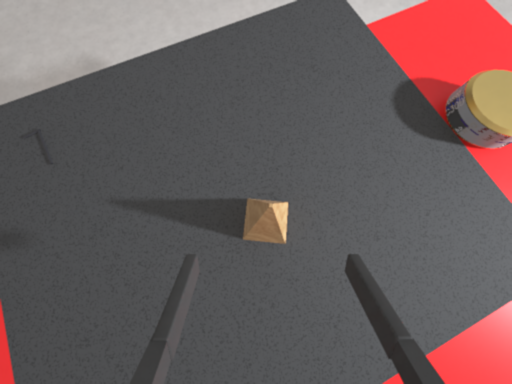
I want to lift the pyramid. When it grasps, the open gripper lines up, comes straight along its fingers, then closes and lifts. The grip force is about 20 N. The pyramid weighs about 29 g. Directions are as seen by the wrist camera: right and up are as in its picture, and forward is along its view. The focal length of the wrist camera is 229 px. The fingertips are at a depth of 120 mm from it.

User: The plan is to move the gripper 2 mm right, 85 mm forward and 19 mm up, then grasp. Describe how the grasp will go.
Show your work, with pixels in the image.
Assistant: Open fingertips: (225, 212) and (311, 212)
Their height above the table: 37 mm
Way in: clear.
The fingers overlap it by 18 mm from their tips.
Width at the pads: 23 mm
Once gripped, the pads press on it about 15° from head-on.
Weight: about 29 g
Center of mass: (267, 217)
The pads can hold that.
Answer: It's held firmly, and lifts cleanly.

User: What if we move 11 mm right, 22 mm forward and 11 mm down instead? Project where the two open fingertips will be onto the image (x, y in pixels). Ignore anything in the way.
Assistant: (224, 269) and (348, 269)

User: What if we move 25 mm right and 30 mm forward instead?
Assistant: (248, 248) and (365, 248)

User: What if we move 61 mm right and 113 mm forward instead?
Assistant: (286, 228) and (362, 228)

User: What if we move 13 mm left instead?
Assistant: (173, 263) and (320, 262)
